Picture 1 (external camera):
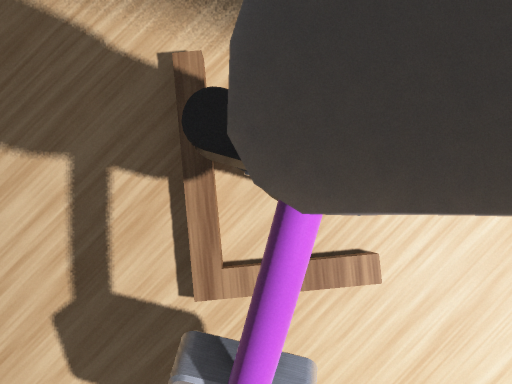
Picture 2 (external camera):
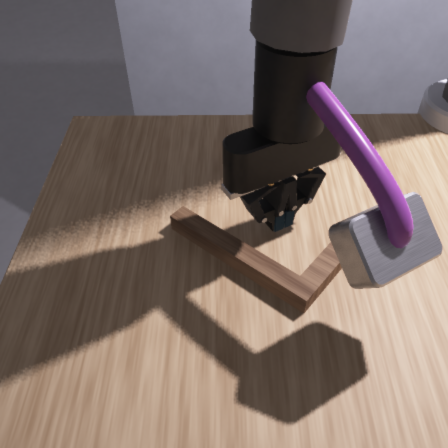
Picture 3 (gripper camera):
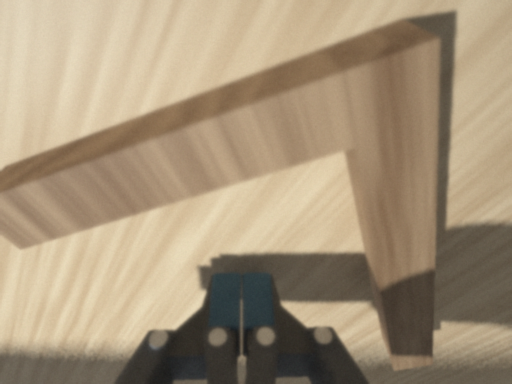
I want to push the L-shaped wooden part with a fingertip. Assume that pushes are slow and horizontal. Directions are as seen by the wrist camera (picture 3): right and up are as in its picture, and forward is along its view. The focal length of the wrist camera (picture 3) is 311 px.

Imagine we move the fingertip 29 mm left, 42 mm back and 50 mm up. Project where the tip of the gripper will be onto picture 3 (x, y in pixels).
[87, 103]

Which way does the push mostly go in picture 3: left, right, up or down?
up

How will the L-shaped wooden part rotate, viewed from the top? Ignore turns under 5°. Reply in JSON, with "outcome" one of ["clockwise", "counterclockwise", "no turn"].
{"outcome": "clockwise"}

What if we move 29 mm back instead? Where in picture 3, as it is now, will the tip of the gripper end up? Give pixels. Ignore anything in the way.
[236, 325]
